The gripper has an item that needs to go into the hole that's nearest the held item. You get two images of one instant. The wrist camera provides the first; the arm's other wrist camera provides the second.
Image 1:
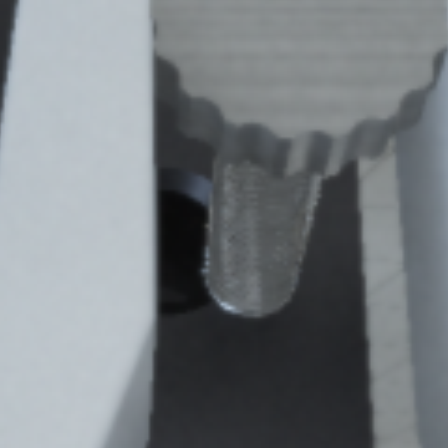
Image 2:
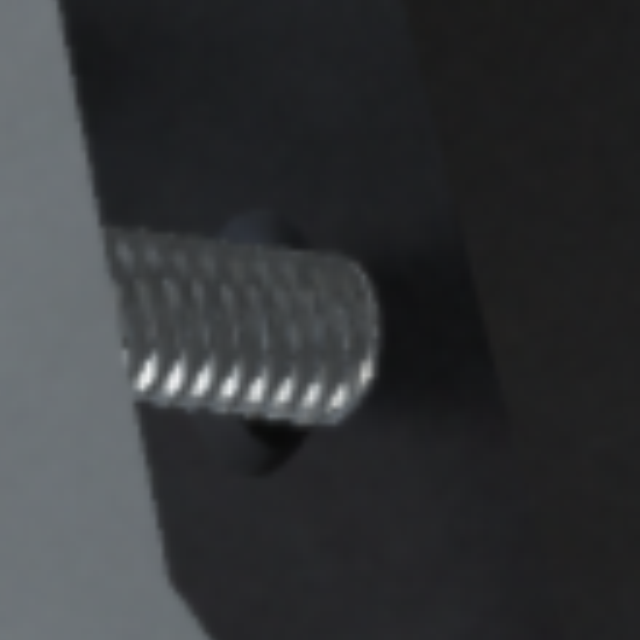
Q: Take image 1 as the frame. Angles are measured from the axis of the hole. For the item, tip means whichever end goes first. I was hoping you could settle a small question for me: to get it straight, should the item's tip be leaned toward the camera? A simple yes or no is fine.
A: No
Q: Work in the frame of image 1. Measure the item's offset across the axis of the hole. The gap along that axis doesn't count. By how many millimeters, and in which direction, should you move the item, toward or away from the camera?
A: 1.2 mm away from the camera
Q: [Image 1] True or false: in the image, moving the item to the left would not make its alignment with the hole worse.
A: True
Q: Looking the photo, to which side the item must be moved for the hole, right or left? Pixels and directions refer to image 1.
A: Left
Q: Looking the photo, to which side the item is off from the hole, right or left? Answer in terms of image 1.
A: Right
